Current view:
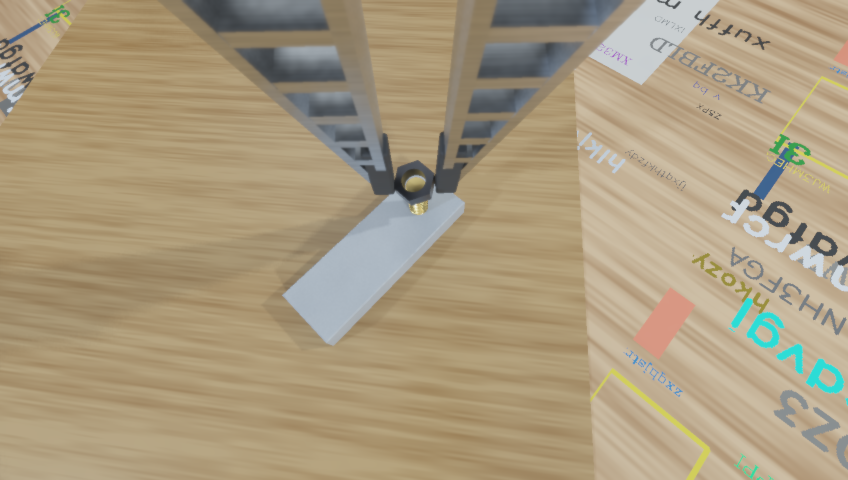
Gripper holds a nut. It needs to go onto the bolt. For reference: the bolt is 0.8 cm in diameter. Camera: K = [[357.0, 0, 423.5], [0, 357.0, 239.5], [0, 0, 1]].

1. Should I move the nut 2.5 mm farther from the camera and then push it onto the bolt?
No. Tilt the nut's upper end 5 deg right and 12 deg farther from the camera, pivoting on its bottom. Then make that move, and push it straight on.
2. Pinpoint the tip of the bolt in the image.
(415, 185)
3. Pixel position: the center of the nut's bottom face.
(416, 186)
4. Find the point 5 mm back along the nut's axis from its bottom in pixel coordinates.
(414, 182)
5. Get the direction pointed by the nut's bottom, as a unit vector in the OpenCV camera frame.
[0.11, 0.16, 0.98]
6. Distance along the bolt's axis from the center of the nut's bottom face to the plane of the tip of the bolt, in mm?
3.6 mm
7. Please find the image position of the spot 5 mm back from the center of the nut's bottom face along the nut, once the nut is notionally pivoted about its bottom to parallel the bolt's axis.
(415, 178)
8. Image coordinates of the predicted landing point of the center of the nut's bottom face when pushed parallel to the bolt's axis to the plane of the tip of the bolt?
(416, 191)
